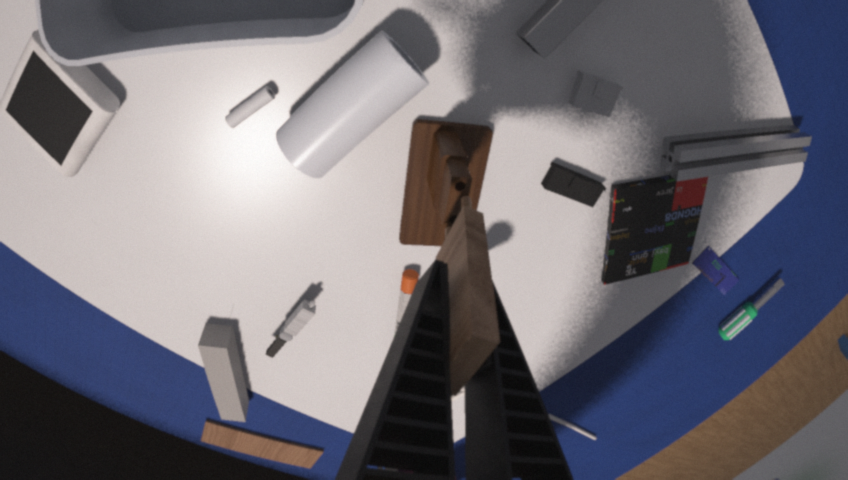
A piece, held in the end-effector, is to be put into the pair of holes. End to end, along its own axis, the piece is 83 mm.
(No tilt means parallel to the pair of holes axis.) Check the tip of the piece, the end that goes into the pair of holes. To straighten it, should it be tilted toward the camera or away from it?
Toward the camera
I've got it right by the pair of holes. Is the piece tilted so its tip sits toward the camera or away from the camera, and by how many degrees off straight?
Tip away from the camera, 4°
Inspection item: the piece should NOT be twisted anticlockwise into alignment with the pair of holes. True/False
False
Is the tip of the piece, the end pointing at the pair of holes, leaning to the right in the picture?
Yes
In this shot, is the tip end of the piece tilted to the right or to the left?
It's tilted to the right.
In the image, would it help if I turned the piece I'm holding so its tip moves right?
No
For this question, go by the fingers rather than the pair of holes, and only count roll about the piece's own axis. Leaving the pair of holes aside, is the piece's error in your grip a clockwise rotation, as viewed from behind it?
No
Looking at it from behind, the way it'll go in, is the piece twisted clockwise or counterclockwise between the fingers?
counterclockwise
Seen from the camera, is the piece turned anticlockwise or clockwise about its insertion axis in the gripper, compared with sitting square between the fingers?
Anticlockwise
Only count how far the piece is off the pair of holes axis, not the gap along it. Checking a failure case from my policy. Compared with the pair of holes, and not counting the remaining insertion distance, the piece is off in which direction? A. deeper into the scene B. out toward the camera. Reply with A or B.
A
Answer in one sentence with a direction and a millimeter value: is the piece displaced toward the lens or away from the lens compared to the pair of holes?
It is displaced 5.1 mm away from the lens.
